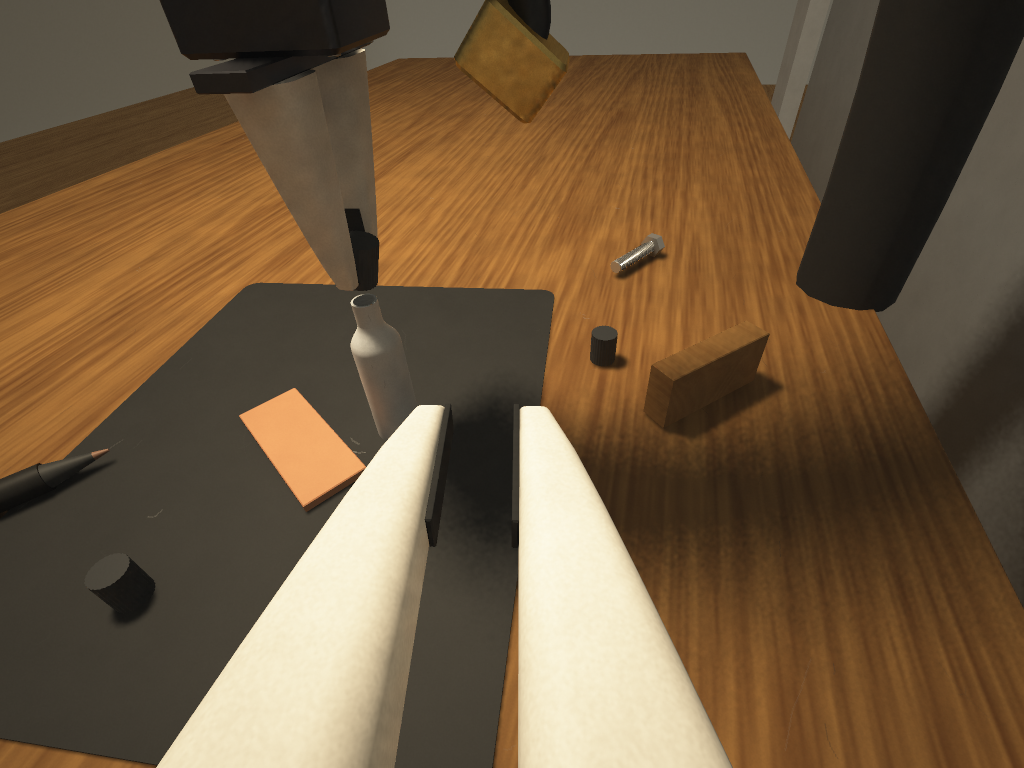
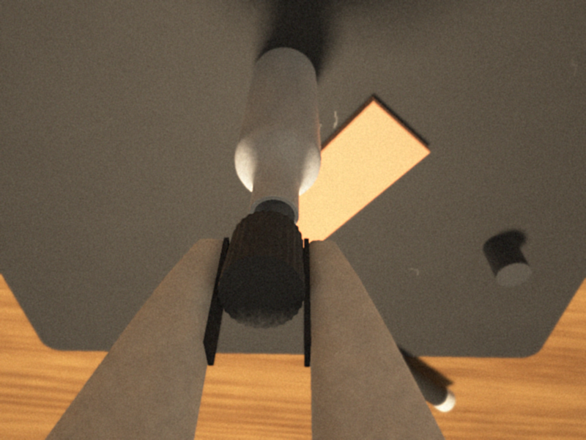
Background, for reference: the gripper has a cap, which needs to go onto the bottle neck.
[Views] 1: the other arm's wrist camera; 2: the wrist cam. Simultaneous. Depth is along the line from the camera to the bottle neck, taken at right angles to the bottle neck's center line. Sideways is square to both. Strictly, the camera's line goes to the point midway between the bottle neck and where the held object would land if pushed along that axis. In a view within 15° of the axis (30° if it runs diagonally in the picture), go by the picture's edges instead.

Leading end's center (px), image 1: (359, 280)
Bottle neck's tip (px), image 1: (363, 300)
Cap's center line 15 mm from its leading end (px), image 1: (359, 255)
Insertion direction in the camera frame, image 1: [0.05, 0.75, 0.65]
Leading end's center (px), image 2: (267, 242)
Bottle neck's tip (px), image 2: (274, 216)
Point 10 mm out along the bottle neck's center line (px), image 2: (272, 240)
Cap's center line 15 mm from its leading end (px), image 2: (263, 272)
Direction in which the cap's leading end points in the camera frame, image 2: [0.00, -0.41, 0.91]
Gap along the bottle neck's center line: 10.9 mm
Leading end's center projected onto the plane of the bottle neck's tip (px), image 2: (269, 216)
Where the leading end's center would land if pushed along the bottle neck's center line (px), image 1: (364, 299)

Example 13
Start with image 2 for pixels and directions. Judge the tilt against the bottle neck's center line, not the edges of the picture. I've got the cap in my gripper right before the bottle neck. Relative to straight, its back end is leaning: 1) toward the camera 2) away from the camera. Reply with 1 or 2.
1

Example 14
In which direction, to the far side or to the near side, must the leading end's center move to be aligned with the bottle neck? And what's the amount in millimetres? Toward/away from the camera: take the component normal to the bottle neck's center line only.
0.2 mm to the near side

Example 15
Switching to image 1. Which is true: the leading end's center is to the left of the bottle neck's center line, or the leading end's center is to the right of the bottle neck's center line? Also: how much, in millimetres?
0.5 mm right

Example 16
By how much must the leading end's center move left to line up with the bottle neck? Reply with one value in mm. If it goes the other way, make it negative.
0.5
